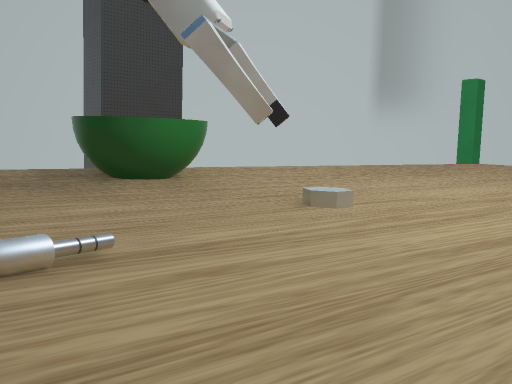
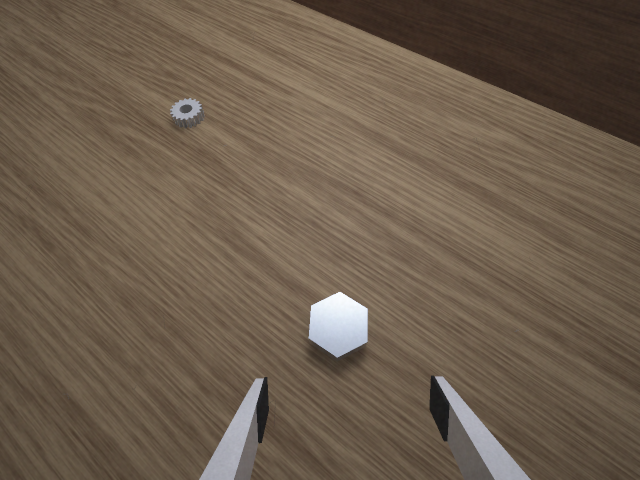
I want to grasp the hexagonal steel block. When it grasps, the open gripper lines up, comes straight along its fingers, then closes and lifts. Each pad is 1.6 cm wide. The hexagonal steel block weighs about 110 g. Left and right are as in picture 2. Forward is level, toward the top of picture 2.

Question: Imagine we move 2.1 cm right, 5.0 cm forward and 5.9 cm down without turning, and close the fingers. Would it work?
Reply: No

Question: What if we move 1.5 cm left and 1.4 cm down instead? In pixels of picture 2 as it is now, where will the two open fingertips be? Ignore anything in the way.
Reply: [240, 397] and [389, 395]

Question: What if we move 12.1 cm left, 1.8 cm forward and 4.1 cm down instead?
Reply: [60, 366] and [182, 365]

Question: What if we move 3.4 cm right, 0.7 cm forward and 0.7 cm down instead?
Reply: [348, 377] and [500, 376]

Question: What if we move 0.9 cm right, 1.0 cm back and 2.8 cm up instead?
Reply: [280, 418] and [482, 416]

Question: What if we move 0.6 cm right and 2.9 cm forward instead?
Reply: [286, 325] and [433, 323]

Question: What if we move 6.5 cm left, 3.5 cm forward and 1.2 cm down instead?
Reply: [145, 319] and [281, 318]
